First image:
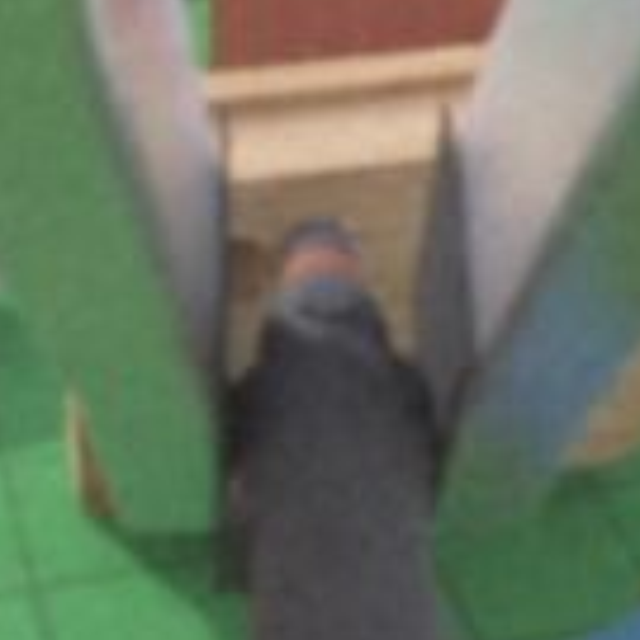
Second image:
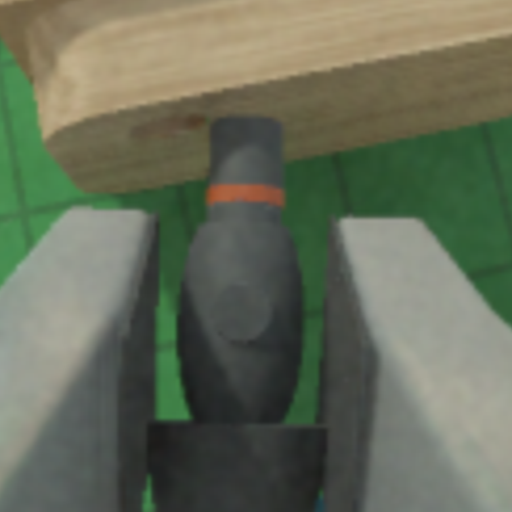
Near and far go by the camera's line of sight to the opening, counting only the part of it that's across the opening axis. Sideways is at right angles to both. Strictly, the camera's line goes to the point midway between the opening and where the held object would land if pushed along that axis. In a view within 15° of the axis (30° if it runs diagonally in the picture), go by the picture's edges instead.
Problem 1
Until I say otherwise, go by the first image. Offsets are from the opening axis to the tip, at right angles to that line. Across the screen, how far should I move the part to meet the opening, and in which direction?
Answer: 7.6 mm to the left
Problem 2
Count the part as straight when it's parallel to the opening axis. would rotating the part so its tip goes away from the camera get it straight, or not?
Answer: no
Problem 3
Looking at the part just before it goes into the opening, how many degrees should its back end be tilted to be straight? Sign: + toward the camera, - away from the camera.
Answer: -6°
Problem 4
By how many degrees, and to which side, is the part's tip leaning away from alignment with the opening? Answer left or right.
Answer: 12 degrees, right
